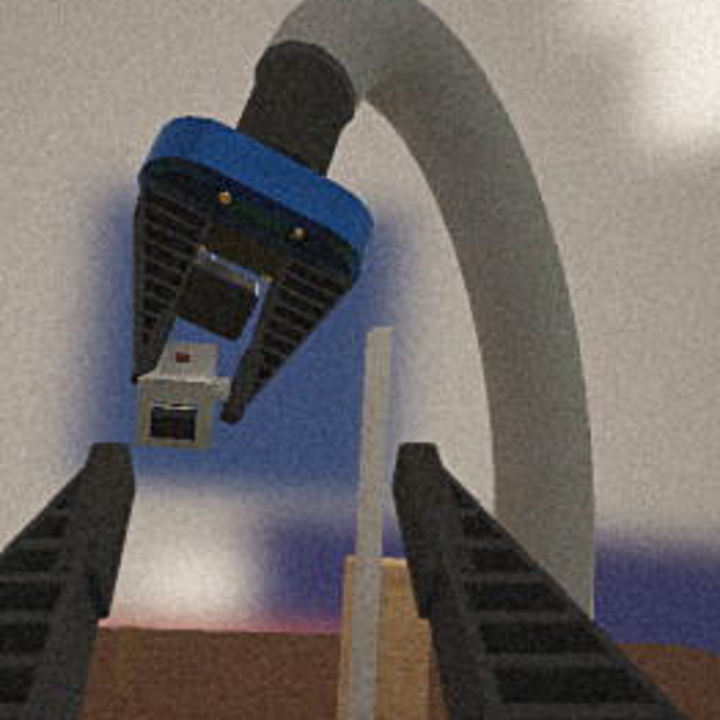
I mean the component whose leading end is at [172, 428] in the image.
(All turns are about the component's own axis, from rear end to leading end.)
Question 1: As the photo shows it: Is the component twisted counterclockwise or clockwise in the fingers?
Counterclockwise
